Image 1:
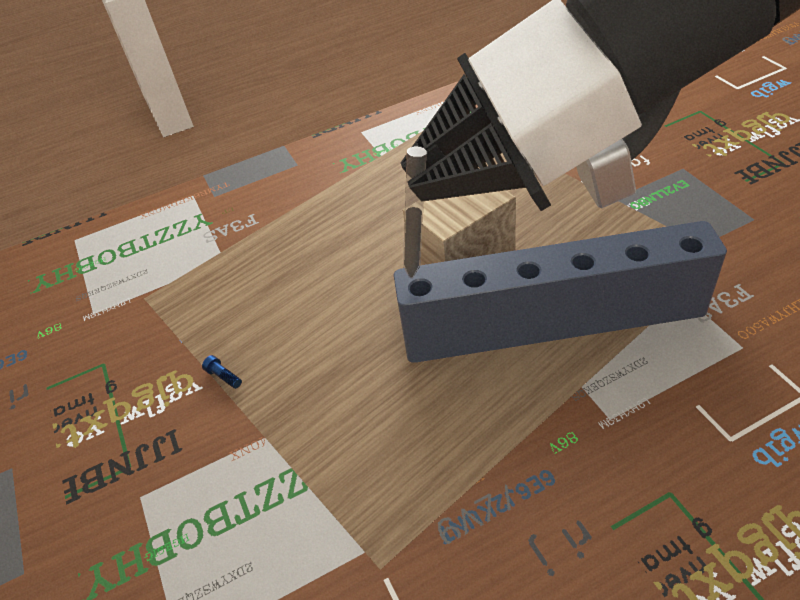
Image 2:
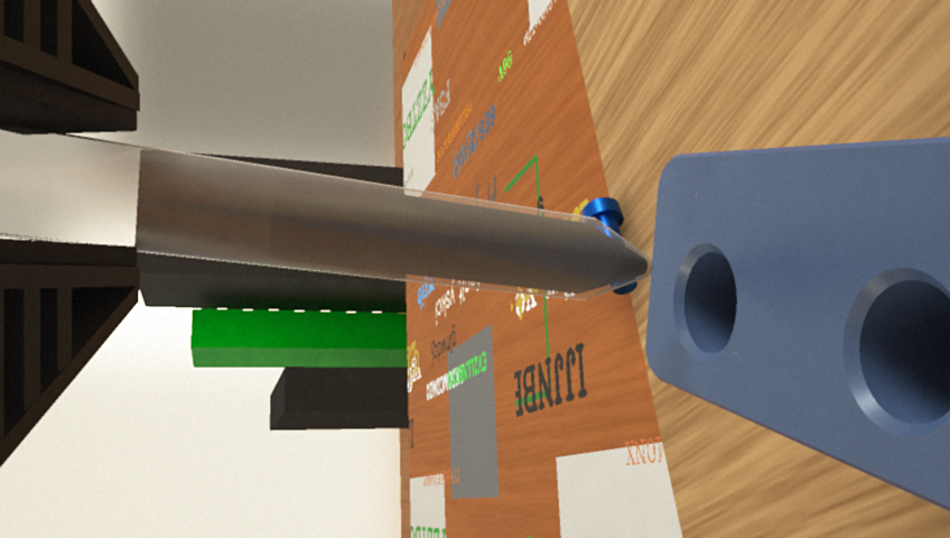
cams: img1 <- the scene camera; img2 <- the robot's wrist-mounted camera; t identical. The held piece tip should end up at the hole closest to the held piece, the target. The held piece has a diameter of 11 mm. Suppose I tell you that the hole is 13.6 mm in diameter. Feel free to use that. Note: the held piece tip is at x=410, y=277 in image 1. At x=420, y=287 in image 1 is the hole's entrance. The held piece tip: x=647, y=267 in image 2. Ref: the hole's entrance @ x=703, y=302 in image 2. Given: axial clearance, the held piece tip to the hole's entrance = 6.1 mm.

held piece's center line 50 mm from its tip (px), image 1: x=413, y=211
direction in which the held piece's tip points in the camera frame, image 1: [-0.03, 0.75, 0.66]
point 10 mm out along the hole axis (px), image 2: x=634, y=300
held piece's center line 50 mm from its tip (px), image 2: x=281, y=217
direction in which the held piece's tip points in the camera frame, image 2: [0.90, 0.11, 0.42]
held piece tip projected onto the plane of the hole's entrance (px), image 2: x=687, y=268
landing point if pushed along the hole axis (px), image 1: x=411, y=283

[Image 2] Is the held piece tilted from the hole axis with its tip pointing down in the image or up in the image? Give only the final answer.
down

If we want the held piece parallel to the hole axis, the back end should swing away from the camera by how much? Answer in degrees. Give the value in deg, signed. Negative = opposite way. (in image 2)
9

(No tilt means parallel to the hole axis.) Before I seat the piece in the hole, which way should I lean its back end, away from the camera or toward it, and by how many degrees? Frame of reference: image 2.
Away from the camera, by 9 degrees.

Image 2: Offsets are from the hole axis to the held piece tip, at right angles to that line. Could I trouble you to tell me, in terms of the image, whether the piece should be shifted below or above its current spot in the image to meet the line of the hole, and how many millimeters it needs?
Below, 4.5 mm

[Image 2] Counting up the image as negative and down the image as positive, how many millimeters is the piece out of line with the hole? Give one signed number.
-4.5 mm

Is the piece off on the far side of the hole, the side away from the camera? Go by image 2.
Yes

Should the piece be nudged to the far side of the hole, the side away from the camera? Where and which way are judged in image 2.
No

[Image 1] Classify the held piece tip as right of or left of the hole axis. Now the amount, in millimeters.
left, 4.9 mm
